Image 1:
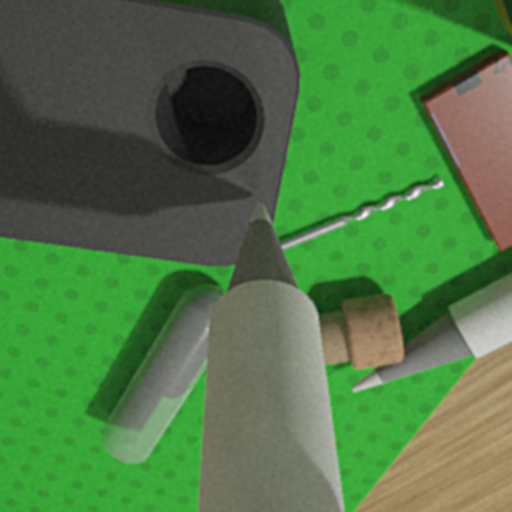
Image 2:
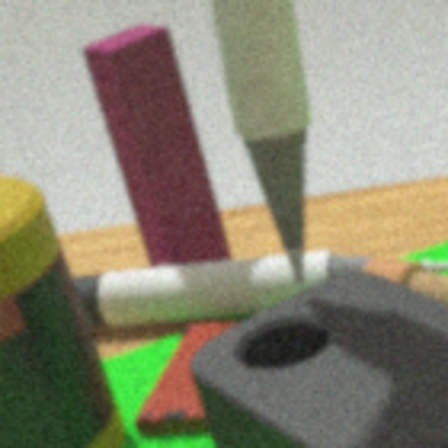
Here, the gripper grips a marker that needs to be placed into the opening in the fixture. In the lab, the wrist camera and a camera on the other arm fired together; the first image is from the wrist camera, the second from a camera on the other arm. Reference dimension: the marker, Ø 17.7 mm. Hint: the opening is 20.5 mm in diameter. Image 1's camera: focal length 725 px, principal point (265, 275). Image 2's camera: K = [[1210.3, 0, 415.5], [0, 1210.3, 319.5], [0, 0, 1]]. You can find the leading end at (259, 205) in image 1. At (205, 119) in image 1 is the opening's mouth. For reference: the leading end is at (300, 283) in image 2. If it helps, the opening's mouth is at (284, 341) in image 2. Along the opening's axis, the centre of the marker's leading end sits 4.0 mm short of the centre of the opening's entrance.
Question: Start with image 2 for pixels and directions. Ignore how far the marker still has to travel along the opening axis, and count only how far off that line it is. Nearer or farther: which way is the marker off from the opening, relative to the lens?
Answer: Farther
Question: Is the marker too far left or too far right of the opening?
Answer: right
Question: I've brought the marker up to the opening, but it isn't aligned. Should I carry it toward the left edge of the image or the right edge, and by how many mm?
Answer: The left edge, 7 mm
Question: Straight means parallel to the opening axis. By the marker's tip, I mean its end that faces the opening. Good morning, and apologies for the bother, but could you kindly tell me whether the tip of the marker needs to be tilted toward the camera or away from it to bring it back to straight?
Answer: Away
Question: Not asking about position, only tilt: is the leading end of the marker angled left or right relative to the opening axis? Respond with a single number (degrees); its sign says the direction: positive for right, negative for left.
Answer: -3.8
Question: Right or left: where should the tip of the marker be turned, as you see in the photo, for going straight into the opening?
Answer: right
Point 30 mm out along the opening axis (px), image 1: (197, 178)
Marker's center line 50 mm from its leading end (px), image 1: (265, 371)
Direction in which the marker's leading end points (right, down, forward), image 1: [-0.02, -0.57, 0.82]
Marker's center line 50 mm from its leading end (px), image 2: (264, 77)
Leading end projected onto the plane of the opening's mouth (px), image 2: (304, 297)
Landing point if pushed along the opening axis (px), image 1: (259, 197)
